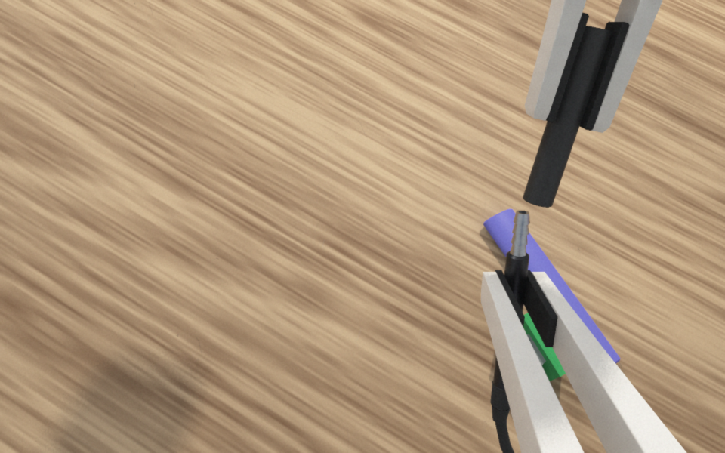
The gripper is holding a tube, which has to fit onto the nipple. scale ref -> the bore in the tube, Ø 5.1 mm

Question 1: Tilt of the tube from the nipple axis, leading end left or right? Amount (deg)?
10.8° left
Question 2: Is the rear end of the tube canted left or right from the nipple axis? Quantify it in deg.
10.8° right
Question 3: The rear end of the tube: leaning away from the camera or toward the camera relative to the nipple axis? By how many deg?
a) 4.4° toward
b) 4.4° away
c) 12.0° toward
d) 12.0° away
b
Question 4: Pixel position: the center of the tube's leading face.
(537, 202)
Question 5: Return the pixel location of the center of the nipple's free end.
(522, 212)
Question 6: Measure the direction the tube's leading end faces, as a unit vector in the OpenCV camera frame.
[-0.20, 0.92, 0.34]
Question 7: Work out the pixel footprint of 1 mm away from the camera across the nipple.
1.2
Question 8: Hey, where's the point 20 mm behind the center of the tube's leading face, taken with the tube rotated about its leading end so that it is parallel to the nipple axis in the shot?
(545, 131)
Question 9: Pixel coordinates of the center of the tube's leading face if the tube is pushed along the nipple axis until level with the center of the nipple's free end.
(535, 212)
